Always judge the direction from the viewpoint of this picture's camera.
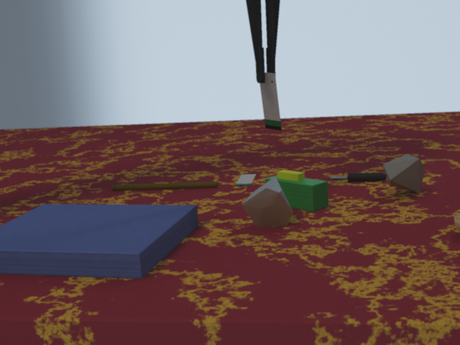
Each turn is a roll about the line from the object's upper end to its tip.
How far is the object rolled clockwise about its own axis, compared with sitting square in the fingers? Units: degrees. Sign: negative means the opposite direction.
-34
